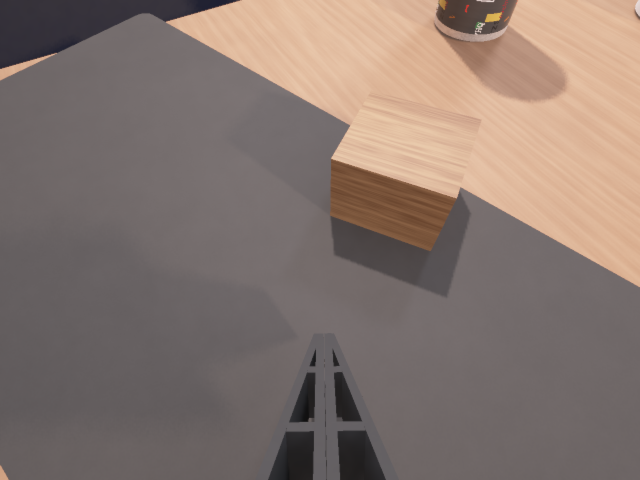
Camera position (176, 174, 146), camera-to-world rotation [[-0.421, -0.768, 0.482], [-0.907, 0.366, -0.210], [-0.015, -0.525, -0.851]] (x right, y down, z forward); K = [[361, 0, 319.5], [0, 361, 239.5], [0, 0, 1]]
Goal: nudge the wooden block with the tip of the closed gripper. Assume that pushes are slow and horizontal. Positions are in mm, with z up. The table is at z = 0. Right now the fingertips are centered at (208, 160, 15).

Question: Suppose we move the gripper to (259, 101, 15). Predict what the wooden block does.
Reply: It slides along with almost no turn.

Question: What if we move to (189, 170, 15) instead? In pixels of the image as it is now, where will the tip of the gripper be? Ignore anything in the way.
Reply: (320, 412)

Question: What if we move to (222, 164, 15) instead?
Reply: (298, 320)
